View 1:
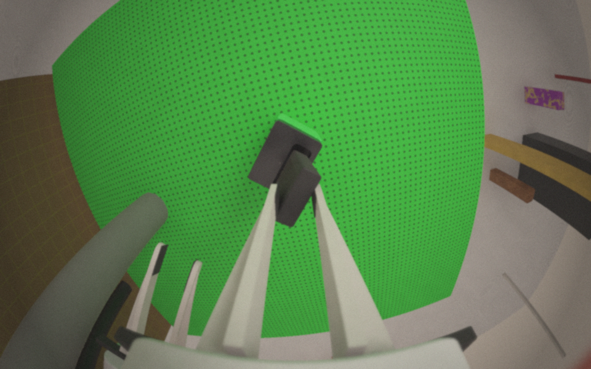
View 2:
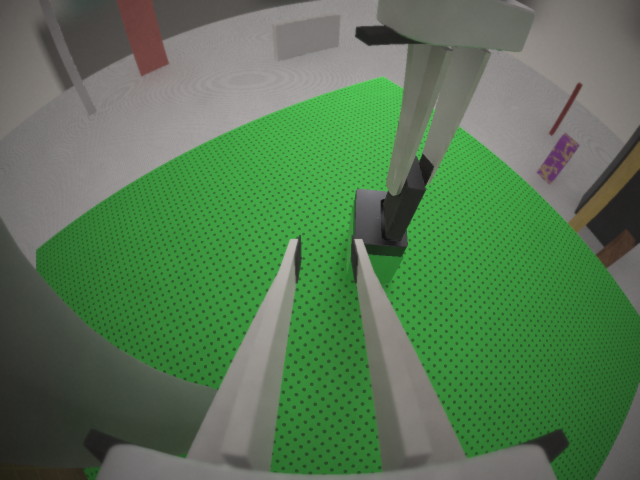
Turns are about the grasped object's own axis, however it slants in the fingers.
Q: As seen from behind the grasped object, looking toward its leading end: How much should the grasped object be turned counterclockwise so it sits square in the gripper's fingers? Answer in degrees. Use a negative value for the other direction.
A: +28.0
